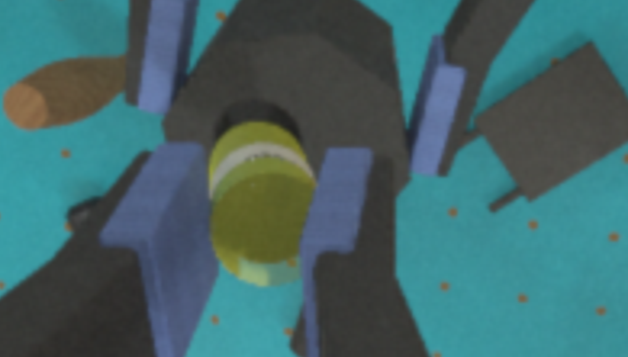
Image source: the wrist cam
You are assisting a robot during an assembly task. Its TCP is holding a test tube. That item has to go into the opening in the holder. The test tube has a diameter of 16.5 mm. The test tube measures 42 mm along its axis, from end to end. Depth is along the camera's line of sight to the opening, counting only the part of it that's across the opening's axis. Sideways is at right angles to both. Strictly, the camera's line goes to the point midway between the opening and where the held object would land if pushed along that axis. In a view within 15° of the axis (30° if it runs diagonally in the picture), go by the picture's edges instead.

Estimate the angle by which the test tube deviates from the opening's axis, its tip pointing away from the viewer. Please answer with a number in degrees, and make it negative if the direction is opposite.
11.4
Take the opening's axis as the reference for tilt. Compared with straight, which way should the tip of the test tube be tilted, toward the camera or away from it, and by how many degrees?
Toward the camera, 11.4°
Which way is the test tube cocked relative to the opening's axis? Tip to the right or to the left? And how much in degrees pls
Left, 5.5°
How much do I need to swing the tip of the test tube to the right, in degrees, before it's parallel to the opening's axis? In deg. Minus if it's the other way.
5.5
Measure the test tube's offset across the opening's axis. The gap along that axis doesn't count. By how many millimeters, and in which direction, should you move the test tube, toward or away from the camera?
5.9 mm away from the camera
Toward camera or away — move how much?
5.9 mm away from the camera.
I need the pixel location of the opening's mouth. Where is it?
[258, 141]
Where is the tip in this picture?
[258, 166]
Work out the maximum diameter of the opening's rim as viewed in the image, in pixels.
87 px
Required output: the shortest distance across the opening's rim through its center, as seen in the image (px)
78 px
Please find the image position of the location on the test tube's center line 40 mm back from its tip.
[271, 226]
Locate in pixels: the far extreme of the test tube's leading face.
[247, 205]
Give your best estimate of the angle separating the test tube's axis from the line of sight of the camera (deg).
12.4°
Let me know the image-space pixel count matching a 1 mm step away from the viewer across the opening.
4.5
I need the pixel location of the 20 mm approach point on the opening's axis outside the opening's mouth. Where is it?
[247, 178]
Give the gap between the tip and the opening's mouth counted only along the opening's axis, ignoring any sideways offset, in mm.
27.3 mm
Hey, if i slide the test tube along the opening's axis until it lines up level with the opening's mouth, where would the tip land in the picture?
[271, 117]
